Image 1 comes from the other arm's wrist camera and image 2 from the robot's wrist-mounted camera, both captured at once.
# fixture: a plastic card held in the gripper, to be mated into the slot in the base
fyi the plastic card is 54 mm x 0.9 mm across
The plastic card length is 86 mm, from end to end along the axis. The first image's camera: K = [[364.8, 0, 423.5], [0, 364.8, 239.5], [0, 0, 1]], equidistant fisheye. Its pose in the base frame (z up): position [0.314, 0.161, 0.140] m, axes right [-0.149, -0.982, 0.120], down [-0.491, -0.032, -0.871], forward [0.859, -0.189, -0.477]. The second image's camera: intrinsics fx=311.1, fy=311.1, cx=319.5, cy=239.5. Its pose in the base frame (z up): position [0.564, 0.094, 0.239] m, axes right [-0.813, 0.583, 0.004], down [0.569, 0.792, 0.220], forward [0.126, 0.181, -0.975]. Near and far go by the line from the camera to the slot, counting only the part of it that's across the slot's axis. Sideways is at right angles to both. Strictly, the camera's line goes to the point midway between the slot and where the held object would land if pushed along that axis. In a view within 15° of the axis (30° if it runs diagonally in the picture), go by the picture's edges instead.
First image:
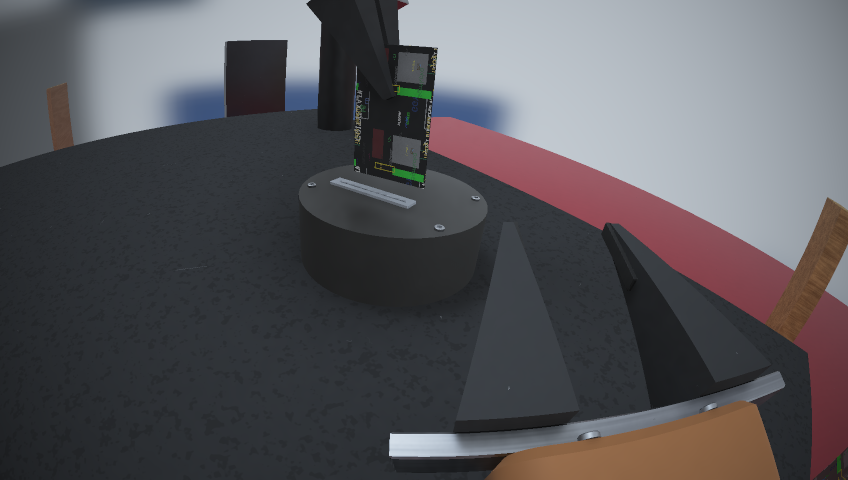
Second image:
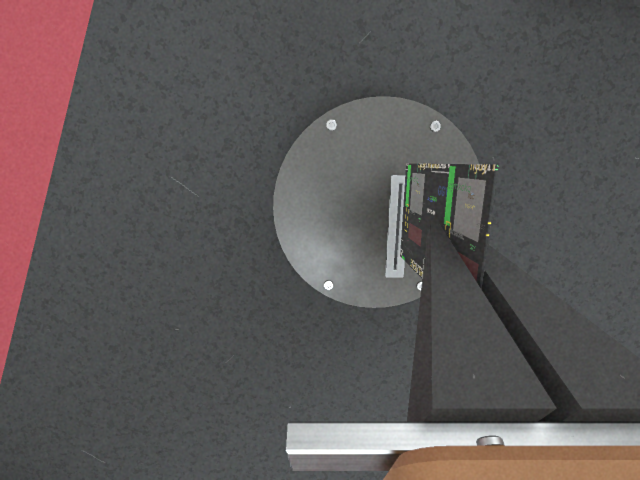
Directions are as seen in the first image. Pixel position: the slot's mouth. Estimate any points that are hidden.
(371, 190)

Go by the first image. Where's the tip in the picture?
(387, 179)

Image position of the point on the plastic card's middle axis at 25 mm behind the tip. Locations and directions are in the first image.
(389, 142)

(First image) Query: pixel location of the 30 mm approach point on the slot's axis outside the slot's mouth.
(374, 147)

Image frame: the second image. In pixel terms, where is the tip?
(403, 211)

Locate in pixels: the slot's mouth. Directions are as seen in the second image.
(397, 228)

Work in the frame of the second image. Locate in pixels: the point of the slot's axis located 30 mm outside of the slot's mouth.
(412, 238)

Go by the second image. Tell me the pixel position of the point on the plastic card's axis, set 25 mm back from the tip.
(418, 219)

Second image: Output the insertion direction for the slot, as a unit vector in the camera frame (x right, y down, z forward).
[0.00, -0.22, 0.98]

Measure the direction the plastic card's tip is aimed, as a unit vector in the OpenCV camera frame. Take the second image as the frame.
[-0.04, -0.24, 0.97]

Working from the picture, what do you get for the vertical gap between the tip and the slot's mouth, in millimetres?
11.2

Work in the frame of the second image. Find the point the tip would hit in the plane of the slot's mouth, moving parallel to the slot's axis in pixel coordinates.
(398, 209)

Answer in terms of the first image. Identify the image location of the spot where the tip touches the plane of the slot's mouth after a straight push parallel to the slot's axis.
(386, 195)

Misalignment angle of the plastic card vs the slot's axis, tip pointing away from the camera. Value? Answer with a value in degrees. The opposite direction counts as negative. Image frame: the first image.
0.8

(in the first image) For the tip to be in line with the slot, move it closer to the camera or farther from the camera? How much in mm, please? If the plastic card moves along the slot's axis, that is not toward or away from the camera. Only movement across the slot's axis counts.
6.2 mm farther

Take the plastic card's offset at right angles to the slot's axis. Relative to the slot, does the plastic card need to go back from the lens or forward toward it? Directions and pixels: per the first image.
Back from the lens, 6.2 mm.

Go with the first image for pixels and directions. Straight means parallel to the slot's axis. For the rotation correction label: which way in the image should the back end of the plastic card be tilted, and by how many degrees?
Right, 2.1°

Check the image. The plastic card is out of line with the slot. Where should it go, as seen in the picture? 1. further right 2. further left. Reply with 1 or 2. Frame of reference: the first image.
2
